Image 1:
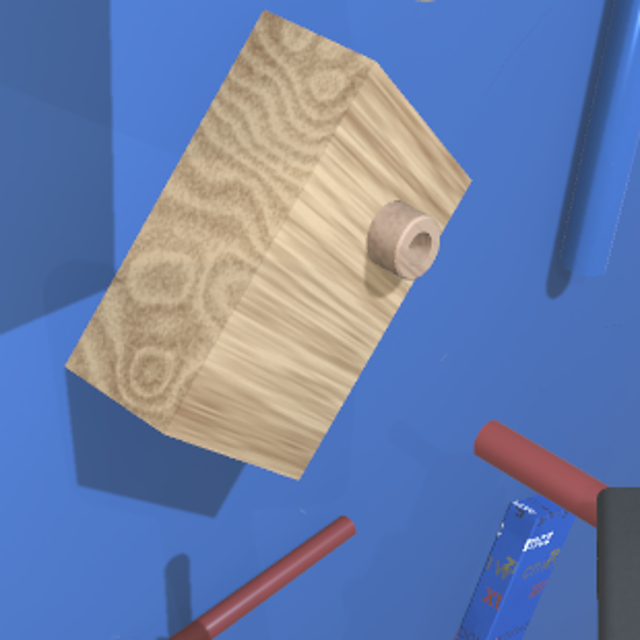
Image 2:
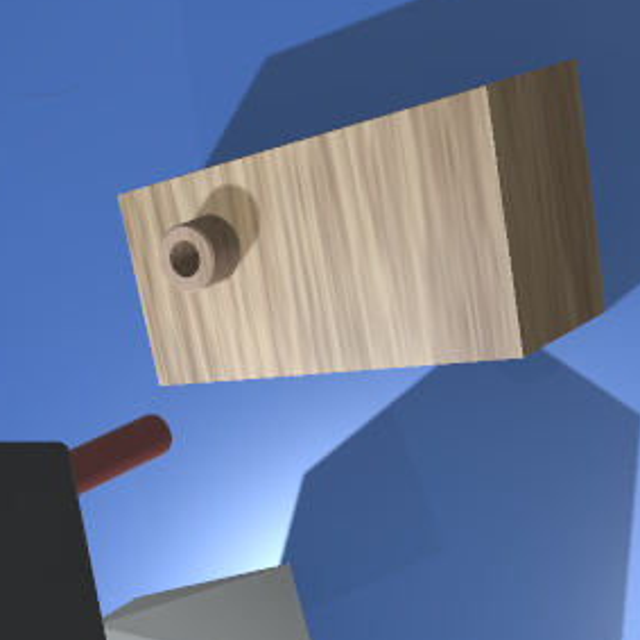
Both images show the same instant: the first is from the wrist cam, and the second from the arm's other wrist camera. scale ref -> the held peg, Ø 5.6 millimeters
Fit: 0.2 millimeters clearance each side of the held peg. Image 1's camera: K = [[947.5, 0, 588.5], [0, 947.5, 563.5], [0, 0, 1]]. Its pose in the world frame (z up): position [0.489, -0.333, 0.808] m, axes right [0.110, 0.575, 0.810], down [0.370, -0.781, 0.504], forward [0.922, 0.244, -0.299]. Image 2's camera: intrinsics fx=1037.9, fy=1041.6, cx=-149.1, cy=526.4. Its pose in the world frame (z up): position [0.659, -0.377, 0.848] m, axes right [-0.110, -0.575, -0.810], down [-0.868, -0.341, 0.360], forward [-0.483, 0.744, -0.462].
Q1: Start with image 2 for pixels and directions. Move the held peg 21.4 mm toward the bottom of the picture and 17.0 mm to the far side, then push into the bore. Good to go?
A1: No. That move goes the wrong way. Shift the held peg 21.4 mm toward the top of the picture and 17.0 mm to the far side. Then push it straight in.
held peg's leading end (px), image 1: (486, 438)
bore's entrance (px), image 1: (419, 249)
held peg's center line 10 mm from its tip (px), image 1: (545, 473)
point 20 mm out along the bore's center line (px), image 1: (515, 300)
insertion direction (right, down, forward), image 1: [-0.81, -0.50, 0.30]
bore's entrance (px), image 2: (184, 259)
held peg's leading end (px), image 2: (154, 434)
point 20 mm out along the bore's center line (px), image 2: (96, 291)
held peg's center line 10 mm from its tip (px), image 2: (100, 459)
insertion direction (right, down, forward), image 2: [0.81, -0.36, 0.46]
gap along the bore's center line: 36.4 mm
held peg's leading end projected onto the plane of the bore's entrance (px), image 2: (323, 354)
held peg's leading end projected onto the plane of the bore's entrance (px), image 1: (294, 323)
